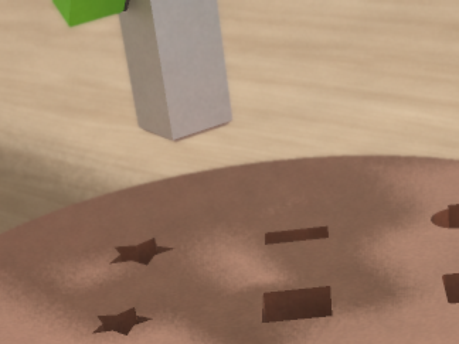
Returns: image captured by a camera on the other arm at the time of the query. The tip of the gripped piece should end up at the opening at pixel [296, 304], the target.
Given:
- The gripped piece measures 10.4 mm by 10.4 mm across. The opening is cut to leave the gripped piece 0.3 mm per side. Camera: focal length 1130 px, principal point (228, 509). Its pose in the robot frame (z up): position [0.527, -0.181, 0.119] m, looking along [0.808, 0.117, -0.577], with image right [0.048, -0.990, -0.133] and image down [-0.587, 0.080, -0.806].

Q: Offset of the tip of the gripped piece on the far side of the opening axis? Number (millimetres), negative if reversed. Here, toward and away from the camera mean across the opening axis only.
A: +4.6
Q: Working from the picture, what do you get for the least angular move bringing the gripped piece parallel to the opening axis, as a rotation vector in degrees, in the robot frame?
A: [0, 0, 0]
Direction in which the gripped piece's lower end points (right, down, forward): [0.13, 0.81, 0.57]
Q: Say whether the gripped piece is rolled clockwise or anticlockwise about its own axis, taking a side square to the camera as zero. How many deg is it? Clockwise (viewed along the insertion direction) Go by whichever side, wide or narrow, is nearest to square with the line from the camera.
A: 29° anticlockwise
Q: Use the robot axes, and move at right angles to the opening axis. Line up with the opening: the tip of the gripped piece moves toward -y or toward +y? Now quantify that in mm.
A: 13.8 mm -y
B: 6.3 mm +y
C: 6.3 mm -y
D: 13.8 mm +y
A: A
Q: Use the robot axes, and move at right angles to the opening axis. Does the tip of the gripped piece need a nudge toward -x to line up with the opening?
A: Yes
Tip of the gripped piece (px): (185, 128)
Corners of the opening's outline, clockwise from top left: (263, 292), (330, 285), (332, 316), (261, 323)
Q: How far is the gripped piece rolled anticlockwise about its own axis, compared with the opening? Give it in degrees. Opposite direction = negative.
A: +36
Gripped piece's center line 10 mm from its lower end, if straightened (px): (175, 58)
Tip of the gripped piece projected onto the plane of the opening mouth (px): (212, 303)
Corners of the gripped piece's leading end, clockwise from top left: (145, 131), (195, 114), (226, 125), (175, 142)
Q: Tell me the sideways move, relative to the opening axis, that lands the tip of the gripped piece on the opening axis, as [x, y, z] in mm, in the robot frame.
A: [-3.4, -13.8, 0.0]
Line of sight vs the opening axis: 64°
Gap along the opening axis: 28.7 mm
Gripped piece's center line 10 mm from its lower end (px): (175, 58)
